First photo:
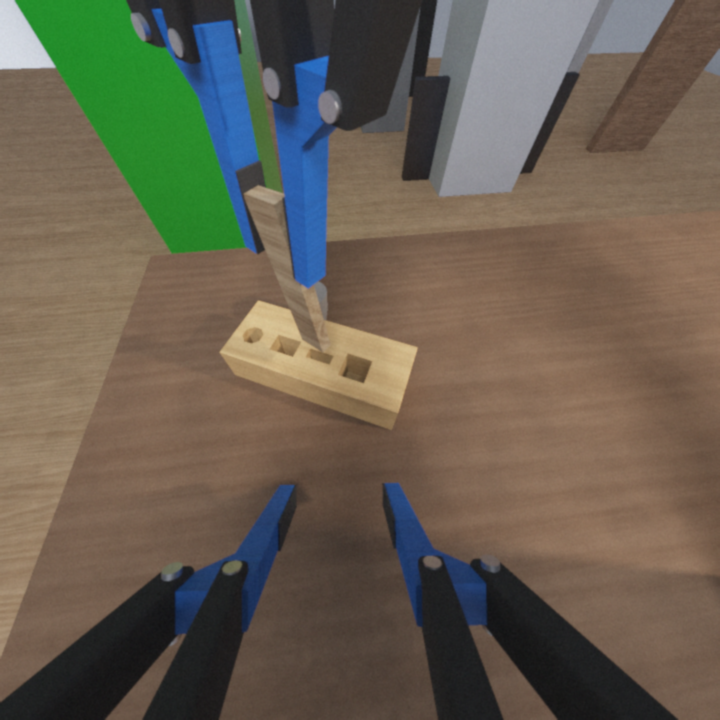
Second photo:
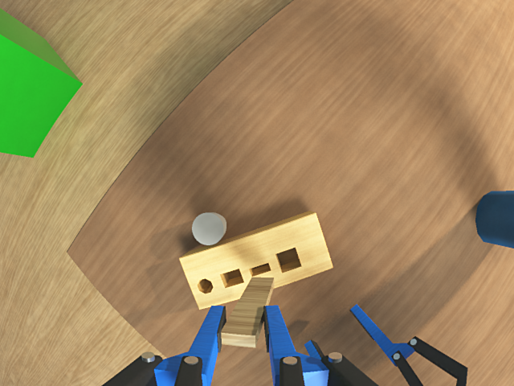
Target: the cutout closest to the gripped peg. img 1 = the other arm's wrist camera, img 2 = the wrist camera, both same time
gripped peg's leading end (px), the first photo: [316, 342]
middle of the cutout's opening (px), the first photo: [319, 356]
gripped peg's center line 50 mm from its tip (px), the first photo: [289, 265]
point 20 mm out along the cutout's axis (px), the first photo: [316, 336]
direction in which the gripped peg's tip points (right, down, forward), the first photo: [0.11, 0.58, 0.81]
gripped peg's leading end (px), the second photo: [263, 281]
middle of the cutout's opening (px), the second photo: [260, 269]
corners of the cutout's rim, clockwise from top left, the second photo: [248, 268], [268, 262], [271, 270], [251, 276]
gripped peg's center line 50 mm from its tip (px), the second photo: [249, 313]
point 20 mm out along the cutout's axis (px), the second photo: [259, 277]
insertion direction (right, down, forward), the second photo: [0.04, 0.01, 1.00]
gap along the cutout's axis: 20.5 mm
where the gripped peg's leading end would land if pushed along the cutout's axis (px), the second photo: [263, 273]
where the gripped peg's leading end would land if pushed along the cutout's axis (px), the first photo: [319, 361]
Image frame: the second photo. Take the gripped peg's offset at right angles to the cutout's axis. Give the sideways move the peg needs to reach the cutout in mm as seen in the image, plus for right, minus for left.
-3.0 mm
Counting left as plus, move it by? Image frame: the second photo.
3.0 mm
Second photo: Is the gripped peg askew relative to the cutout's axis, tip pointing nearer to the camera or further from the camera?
nearer
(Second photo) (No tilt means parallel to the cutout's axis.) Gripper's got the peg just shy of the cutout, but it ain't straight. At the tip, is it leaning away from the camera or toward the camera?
Toward
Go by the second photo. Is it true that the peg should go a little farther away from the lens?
No
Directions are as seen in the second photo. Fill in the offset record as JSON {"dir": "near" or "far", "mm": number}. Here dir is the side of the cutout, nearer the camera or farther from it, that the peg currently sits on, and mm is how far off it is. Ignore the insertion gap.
{"dir": "far", "mm": 2.7}
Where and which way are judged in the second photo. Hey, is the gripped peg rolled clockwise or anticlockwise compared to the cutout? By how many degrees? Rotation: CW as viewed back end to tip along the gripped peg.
clockwise, 19°
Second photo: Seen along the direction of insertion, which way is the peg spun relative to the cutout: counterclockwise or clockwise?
It's spun clockwise.
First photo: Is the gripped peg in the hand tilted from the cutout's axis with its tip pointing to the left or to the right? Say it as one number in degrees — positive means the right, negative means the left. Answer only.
6
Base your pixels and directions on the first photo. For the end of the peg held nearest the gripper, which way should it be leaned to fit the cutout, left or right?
right
